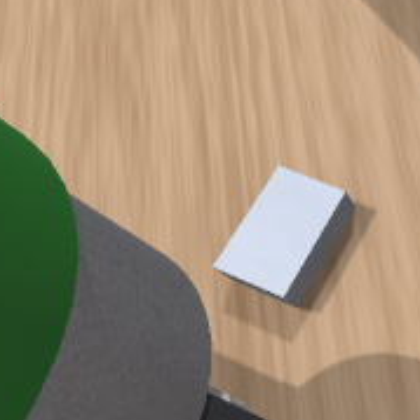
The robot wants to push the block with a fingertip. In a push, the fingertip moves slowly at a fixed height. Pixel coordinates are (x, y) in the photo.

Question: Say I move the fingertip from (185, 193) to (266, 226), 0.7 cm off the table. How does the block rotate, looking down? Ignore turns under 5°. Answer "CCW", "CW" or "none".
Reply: none
